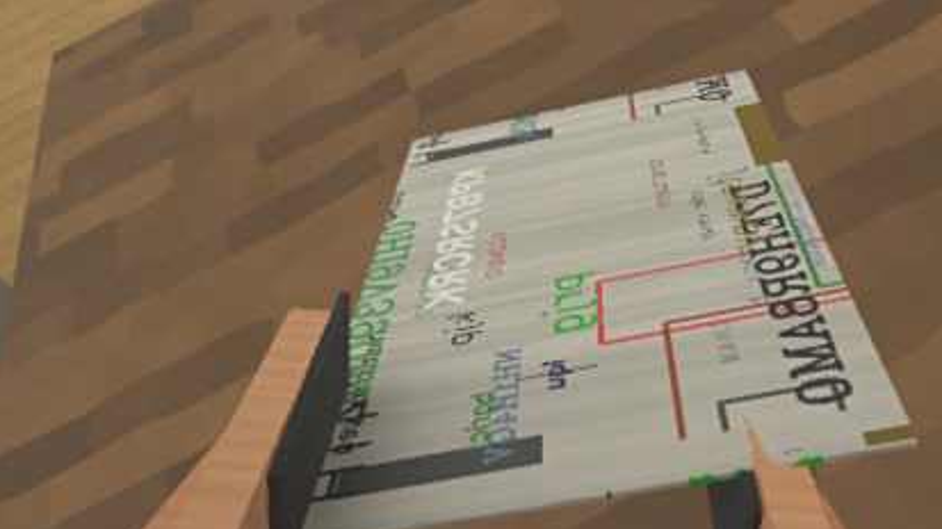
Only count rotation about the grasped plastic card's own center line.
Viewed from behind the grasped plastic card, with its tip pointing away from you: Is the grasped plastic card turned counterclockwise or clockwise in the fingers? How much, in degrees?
17.3° counterclockwise
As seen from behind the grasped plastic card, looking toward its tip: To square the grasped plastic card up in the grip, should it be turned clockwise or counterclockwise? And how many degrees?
17.3° clockwise
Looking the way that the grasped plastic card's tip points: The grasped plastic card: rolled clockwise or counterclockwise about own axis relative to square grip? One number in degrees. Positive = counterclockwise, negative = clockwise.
+17.3
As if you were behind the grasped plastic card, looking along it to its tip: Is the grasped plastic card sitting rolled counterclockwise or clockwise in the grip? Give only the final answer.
counterclockwise
